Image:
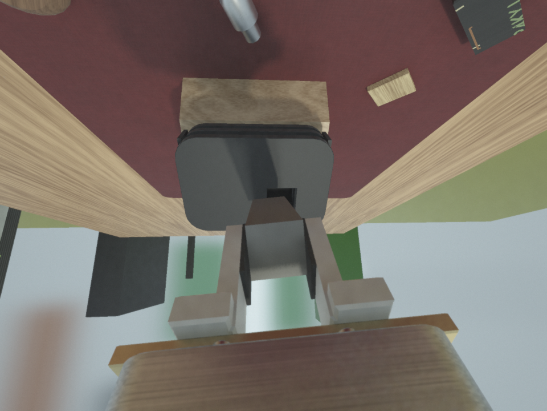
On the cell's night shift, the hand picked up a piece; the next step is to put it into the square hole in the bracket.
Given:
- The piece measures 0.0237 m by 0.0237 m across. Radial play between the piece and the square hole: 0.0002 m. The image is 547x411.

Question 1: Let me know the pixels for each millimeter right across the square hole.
1.2

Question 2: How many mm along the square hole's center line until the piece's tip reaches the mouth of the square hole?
23.7 mm

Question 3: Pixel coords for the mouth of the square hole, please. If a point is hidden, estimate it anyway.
(281,201)

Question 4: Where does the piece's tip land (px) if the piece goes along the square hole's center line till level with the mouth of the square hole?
(268,197)

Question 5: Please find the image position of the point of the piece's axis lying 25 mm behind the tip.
(271,219)

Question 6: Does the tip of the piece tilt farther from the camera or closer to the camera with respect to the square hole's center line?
farther

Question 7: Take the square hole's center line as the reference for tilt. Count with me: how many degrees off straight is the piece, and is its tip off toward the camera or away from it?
25 degrees, away from the camera.

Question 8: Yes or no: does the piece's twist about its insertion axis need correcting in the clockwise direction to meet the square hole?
Yes

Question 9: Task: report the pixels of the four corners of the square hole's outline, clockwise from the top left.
(267,188), (296,188), (294,212), (266,212)

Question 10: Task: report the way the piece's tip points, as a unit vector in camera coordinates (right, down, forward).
[-0.05, -0.14, 0.99]

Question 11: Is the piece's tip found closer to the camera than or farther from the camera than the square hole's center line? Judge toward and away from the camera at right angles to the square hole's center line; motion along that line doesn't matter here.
closer

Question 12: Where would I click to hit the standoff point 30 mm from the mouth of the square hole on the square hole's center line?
(284,222)

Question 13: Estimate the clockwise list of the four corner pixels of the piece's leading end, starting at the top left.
(252,199), (284,196), (287,227), (256,230)

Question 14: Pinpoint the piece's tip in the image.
(270,213)

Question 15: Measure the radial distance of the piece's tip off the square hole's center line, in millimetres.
11.1
